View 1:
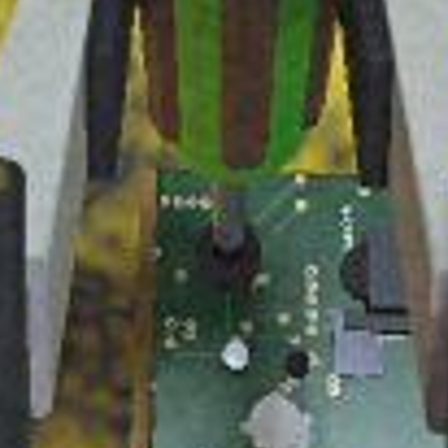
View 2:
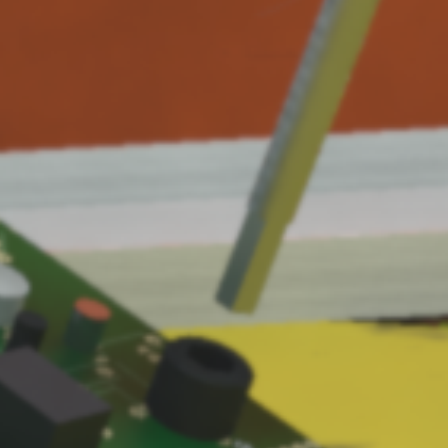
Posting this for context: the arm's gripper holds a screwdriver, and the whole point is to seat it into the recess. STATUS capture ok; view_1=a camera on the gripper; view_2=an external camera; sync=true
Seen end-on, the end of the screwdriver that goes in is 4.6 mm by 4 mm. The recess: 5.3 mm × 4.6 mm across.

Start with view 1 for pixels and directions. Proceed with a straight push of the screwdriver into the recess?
Yes. It's lined up and straight, so guide it straight in.
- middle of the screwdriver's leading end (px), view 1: x=228, y=235
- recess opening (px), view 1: x=229, y=248
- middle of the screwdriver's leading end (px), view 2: x=234, y=304
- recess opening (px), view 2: x=211, y=358
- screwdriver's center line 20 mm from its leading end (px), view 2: x=306, y=118
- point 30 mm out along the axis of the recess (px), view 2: x=319, y=80
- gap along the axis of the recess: 6.1 mm
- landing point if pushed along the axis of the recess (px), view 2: x=213, y=358
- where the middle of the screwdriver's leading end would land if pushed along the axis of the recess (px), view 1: x=228, y=247
